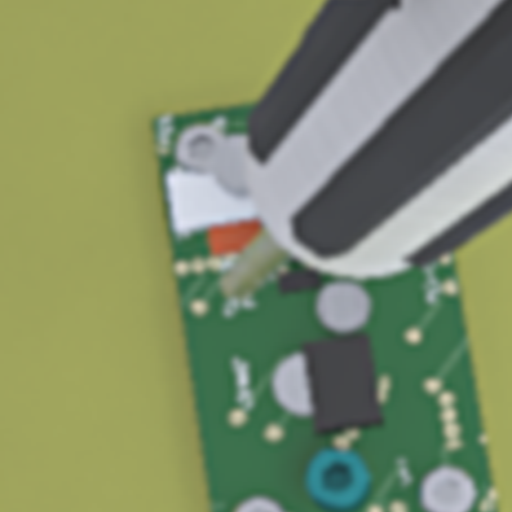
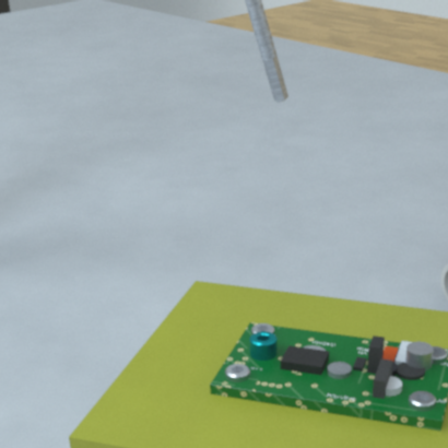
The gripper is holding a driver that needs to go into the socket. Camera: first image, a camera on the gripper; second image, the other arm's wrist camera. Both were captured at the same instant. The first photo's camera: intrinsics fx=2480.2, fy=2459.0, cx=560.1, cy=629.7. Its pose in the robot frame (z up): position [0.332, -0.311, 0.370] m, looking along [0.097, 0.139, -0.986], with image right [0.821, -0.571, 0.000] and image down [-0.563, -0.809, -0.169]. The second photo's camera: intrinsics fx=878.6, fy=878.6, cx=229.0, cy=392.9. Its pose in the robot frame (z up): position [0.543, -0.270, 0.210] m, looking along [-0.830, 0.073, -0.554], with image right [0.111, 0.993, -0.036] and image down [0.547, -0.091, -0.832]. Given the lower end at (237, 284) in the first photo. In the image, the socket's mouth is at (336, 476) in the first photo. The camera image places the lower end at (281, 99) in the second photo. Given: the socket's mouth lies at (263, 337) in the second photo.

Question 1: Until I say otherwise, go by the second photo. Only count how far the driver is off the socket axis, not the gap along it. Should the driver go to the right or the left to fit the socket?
It should go to the left.
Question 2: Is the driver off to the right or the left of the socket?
It's off to the right.
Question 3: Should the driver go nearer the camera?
Yes
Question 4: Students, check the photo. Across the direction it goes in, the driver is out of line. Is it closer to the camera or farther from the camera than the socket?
Farther
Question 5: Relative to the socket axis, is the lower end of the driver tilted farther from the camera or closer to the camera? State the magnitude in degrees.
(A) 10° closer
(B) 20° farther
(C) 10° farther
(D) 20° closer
C
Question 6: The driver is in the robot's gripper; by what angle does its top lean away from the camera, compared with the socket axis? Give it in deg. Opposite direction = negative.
-10
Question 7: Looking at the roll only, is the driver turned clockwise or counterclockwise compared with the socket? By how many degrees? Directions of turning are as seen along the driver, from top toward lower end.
Can't tell exactly from this view: probably between 4° counterclockwise and 38° counterclockwise. A closer look or another angle would help.
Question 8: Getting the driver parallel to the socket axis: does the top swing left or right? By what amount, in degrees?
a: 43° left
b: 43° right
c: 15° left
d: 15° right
d
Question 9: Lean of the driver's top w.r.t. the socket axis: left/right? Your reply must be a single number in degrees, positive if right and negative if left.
-15
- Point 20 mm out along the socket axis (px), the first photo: (319, 433)
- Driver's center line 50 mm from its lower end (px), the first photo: (333, 188)
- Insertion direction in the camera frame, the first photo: [0.00, 0.17, 0.99]
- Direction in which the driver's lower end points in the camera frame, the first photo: [-0.26, 0.00, 0.97]
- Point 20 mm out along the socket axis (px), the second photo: (262, 266)
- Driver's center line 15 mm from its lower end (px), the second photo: (262, 34)
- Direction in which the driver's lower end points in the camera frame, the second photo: [0.30, 0.70, 0.65]
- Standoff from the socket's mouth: 60 mm
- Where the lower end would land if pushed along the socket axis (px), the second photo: (282, 333)
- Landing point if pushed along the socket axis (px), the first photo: (305, 445)
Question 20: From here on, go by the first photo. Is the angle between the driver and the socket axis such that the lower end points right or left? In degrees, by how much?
Left, 15°
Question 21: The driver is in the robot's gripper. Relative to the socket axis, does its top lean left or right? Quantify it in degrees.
Right, 15°
